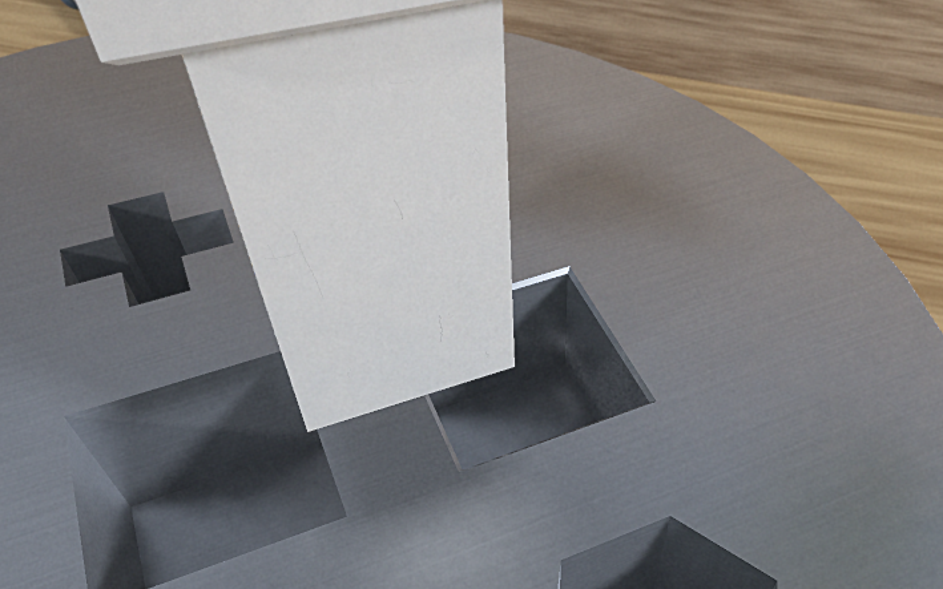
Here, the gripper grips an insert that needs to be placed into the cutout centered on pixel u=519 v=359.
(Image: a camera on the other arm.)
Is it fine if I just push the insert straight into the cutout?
Not yet. Swing the insert's top 3° to the near side, pivoting on its tip. Shift the insert 19.9 mm right and 4.0 mm to the far side. Then guide it straight in.
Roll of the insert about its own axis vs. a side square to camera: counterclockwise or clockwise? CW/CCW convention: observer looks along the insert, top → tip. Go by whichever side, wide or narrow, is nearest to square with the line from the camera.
Counterclockwise
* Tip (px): (383, 327)
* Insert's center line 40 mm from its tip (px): (333, 68)
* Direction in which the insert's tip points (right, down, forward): [-0.04, 0.65, 0.76]
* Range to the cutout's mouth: 14.3 cm
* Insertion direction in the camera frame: [-0.04, 0.61, 0.79]
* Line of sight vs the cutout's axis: 40°
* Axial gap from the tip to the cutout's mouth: 15.5 mm
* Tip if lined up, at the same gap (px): (517, 293)
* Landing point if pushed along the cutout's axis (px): (397, 393)
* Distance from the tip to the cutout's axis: 20.3 mm
